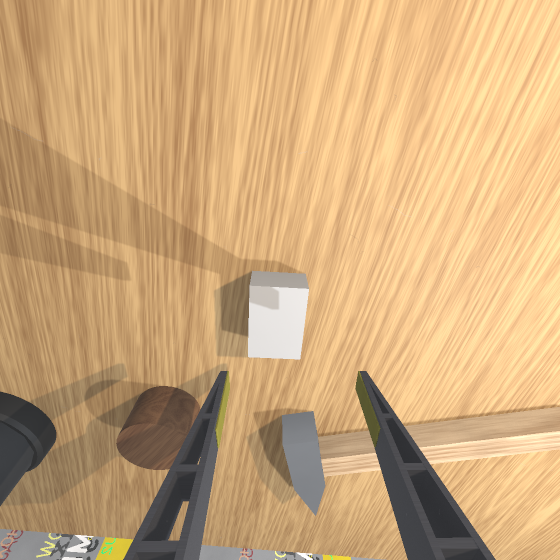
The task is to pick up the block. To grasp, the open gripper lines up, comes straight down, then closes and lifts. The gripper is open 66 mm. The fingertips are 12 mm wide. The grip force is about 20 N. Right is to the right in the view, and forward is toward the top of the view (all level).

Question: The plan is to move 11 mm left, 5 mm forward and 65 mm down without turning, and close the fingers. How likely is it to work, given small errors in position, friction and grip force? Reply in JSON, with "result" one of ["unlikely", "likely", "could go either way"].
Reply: {"result": "likely"}
